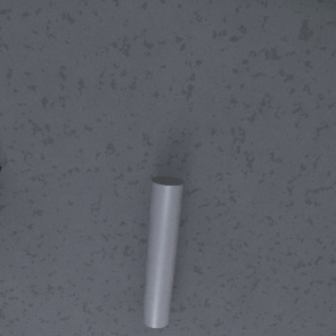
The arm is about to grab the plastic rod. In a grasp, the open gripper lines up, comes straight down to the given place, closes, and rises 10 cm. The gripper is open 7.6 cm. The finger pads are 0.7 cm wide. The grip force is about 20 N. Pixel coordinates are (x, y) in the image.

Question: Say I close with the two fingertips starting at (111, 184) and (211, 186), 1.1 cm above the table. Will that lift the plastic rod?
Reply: Yes
